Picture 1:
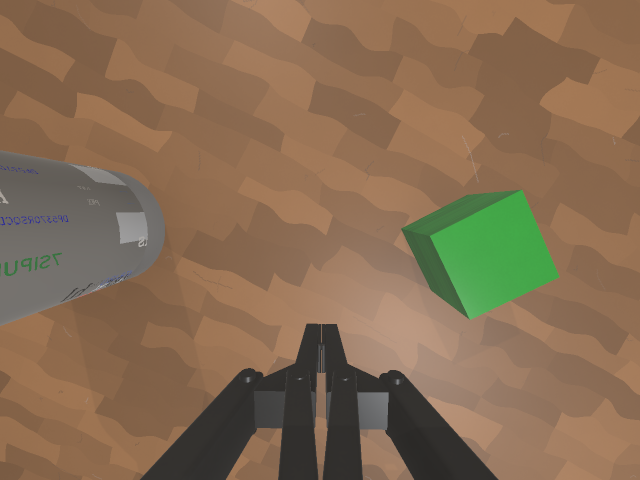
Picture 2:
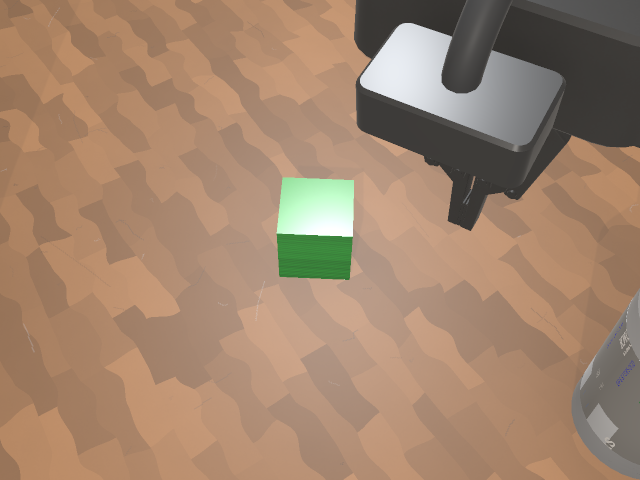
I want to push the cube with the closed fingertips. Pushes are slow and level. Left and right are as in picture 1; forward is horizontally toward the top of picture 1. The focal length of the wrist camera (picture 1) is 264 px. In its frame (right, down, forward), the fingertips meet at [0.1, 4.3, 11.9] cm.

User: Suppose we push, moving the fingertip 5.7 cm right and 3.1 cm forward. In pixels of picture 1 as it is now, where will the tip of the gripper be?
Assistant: [453, 269]

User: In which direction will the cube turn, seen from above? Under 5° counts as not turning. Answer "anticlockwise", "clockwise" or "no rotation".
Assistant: no rotation

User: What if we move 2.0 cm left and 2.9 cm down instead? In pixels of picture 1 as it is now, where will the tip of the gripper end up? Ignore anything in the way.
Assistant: [286, 310]
